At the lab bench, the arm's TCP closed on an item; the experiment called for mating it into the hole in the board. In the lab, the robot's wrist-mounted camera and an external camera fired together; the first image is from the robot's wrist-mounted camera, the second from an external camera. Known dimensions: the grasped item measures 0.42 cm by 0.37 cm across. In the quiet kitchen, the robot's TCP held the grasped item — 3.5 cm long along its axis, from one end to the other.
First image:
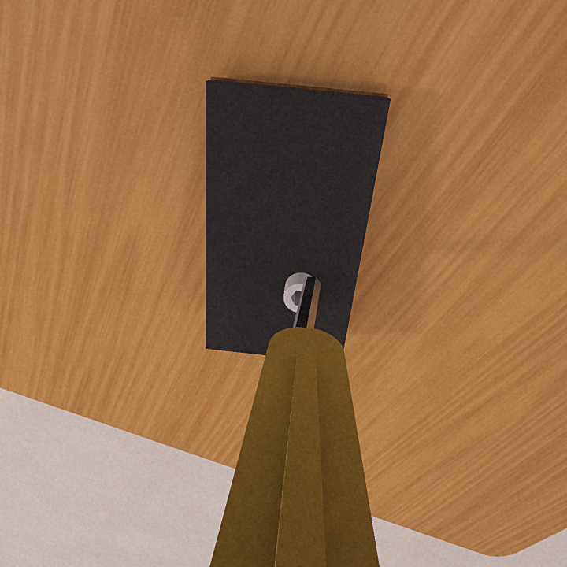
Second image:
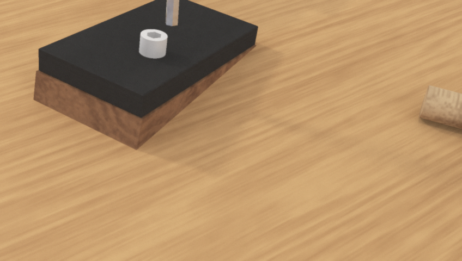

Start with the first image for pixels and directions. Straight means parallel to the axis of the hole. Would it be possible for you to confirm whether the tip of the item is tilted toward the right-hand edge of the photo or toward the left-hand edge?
It is tilted toward the right-hand edge.
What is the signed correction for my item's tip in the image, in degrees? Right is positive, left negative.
-5°
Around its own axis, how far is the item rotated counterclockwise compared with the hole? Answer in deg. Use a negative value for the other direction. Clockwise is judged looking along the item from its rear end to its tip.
11
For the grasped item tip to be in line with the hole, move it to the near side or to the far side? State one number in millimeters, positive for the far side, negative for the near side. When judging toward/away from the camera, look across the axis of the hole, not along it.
5.8
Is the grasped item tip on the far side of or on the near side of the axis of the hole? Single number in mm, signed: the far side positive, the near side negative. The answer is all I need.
-5.8
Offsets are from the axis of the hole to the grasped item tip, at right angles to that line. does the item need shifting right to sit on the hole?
no
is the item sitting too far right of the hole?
yes
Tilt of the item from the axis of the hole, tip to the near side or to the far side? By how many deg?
3 degrees to the far side
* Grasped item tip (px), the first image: (312, 283)
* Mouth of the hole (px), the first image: (300, 298)
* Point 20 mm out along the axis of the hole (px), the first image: (297, 344)
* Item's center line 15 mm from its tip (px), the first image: (306, 312)
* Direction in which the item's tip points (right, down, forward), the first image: [0.14, -0.41, 0.90]
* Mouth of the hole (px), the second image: (154, 35)
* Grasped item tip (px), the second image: (171, 24)
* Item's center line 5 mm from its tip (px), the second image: (172, 9)
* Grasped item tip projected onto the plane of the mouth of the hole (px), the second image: (170, 31)
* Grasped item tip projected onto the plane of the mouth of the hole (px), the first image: (312, 278)
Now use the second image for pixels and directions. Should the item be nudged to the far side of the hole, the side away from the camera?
No
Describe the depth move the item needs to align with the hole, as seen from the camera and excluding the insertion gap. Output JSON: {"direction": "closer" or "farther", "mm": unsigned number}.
{"direction": "closer", "mm": 3.8}
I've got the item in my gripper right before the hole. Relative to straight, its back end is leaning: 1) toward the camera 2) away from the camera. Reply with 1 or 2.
2
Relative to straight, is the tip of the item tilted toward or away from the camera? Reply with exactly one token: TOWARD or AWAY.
TOWARD
